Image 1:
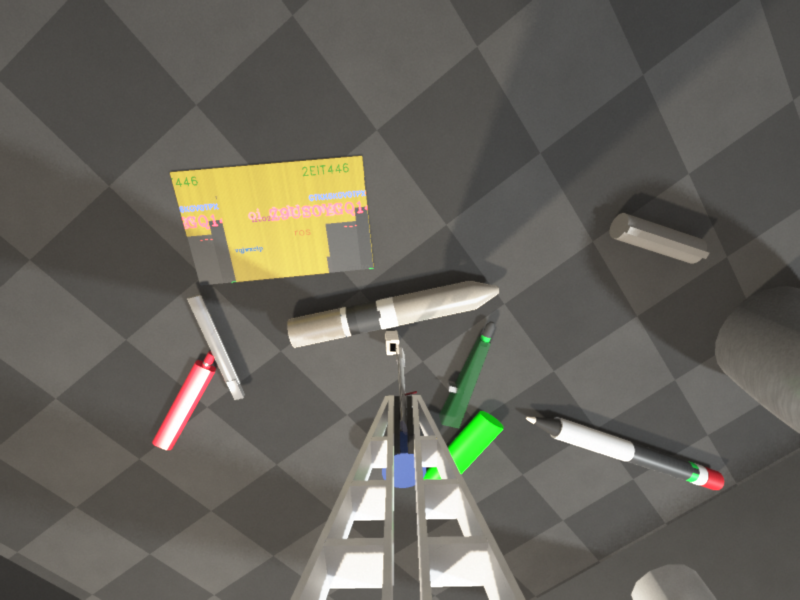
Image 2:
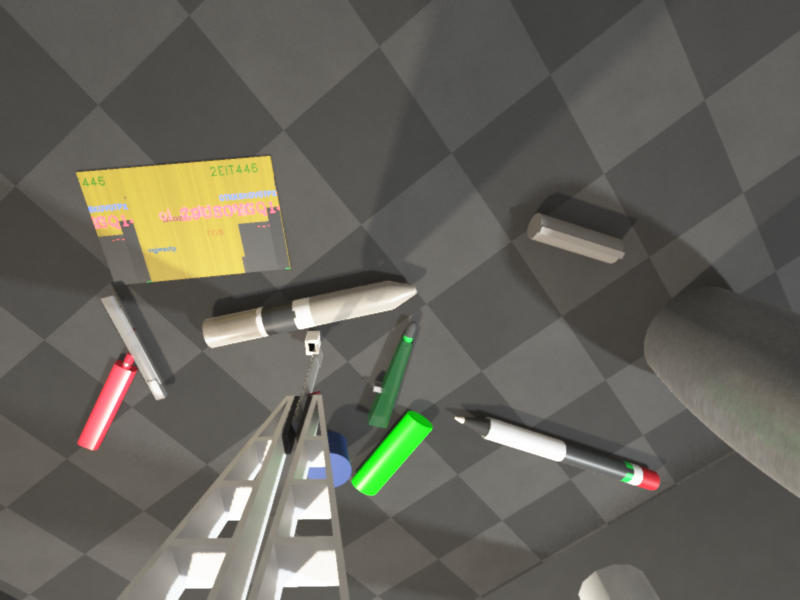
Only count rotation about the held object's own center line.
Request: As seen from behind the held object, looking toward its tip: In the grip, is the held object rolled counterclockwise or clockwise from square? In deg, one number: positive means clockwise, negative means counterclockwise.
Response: -15
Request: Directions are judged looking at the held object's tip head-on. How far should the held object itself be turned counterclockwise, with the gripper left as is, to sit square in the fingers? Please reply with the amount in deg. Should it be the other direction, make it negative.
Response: +15
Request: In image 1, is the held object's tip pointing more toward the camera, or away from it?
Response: away
